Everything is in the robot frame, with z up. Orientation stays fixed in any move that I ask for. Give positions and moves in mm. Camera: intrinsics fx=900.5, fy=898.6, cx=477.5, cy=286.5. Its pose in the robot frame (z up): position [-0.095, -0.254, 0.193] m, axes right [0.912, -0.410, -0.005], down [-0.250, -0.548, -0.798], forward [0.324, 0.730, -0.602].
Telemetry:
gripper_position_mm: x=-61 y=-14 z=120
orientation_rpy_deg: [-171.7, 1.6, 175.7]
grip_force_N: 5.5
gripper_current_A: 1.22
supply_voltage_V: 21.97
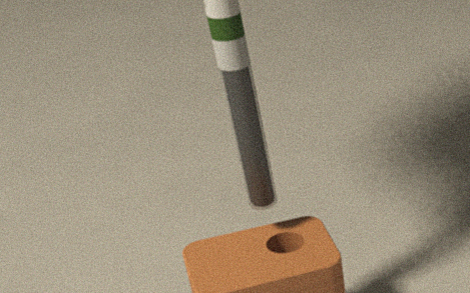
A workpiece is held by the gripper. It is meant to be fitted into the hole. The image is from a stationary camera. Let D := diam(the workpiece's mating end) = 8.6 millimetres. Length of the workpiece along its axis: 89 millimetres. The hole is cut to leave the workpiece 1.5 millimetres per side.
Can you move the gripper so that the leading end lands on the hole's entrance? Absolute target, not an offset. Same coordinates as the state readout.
x=-58 y=-23 z=110

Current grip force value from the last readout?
5.5 N
